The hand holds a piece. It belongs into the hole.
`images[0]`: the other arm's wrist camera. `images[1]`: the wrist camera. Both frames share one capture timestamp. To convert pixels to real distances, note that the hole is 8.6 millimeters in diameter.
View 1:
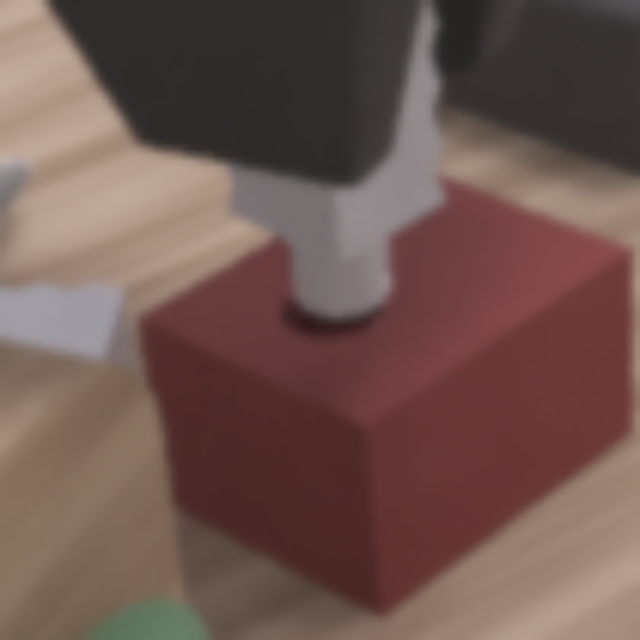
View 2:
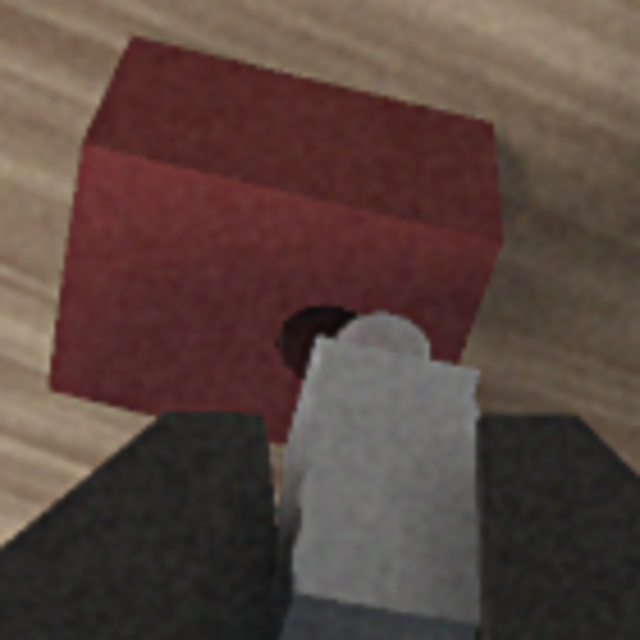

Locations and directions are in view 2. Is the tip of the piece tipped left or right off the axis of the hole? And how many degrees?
0°

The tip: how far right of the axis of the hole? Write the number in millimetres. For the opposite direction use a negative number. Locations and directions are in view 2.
4.3

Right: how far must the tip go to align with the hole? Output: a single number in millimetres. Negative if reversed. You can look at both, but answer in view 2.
-4.3

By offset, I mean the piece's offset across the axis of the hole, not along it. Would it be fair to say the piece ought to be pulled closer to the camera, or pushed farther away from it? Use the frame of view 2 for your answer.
pushed

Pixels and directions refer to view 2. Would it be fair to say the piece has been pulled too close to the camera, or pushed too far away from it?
pulled
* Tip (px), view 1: (342, 291)
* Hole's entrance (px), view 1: (331, 308)
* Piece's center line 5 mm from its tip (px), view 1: (338, 238)
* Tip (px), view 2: (381, 349)
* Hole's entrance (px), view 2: (328, 347)
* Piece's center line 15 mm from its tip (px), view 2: (374, 484)
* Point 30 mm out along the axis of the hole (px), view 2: (300, 627)
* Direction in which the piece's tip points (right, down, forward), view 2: [0.01, -0.44, 0.90]
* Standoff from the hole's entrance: 5.2 mm
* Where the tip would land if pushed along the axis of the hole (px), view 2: (384, 309)
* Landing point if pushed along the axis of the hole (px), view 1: (347, 346)
